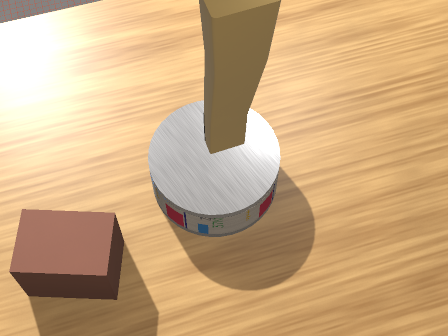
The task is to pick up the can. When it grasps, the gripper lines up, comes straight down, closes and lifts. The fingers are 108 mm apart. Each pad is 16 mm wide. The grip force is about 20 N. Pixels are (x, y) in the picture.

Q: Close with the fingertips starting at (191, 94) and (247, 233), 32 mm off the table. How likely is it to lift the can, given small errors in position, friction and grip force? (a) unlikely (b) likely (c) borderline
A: b
